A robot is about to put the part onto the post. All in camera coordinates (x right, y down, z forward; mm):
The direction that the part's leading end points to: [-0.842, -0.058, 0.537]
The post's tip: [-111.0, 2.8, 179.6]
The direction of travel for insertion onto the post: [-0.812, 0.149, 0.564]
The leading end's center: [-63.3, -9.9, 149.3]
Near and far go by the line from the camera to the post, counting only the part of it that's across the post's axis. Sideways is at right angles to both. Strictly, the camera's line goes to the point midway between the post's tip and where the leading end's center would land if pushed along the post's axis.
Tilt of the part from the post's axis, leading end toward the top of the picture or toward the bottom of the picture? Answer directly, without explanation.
up

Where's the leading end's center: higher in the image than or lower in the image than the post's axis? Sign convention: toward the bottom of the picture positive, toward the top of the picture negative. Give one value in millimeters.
-3

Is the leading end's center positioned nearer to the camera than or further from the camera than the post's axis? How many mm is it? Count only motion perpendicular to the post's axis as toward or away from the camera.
further, 3 mm
